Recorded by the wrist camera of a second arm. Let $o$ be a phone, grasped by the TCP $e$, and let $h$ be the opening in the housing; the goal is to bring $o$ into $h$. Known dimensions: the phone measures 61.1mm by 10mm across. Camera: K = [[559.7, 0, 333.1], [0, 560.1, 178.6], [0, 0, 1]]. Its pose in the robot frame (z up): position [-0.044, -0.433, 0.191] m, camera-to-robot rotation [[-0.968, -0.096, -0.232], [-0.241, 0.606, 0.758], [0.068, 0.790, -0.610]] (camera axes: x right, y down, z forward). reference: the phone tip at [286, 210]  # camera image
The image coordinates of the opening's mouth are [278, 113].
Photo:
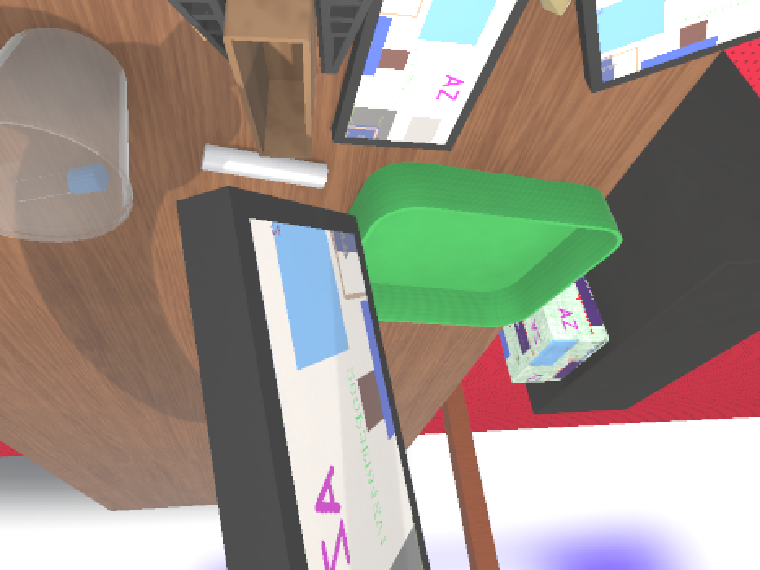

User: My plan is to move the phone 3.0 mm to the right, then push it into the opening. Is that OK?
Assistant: Not yet. That move goes the wrong way. Swing the phone's rear end 13.3° to the left, pivoting on its leading end. Twist it 24.0° clockwise, as seen from its rear end. Shift the phone 3.0 mm to the left. Then slide it straight in.
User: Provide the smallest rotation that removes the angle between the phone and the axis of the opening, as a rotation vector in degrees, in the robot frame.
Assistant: [-1, 12, -5]
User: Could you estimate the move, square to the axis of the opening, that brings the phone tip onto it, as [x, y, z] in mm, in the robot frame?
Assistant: [2.9, 0.7, -0.3]
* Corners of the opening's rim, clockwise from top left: [230, 40], [302, 43], [306, 157], [263, 155]
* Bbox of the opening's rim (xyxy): [230, 40, 306, 157]
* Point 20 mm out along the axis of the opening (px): [272, 201]
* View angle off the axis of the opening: 68.2°
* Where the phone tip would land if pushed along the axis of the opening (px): [291, 113]
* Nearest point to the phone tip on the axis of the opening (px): [272, 209]
